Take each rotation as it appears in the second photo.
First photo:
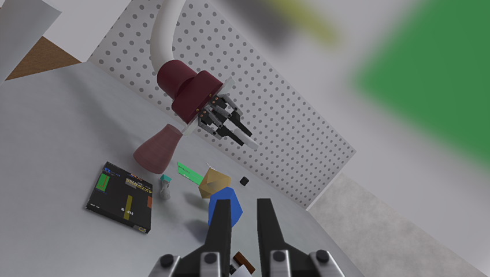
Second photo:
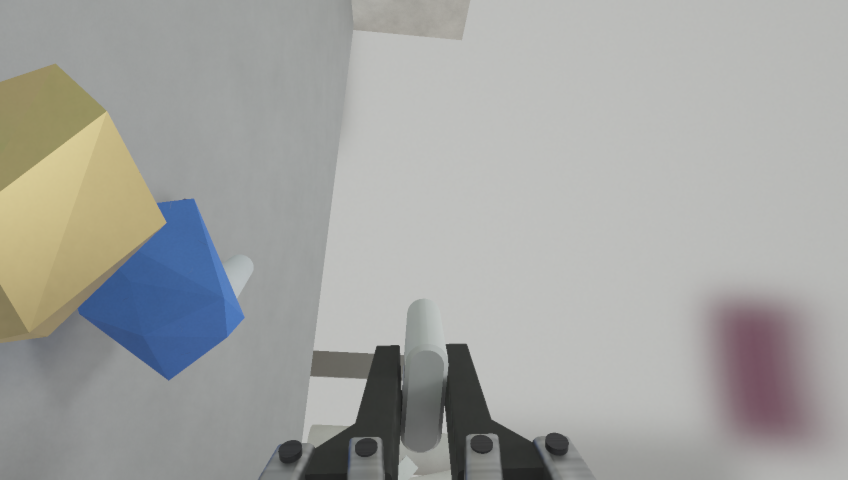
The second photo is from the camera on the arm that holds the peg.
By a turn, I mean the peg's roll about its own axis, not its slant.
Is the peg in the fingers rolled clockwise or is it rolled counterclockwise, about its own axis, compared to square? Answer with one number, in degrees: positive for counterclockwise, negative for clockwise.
-5.6
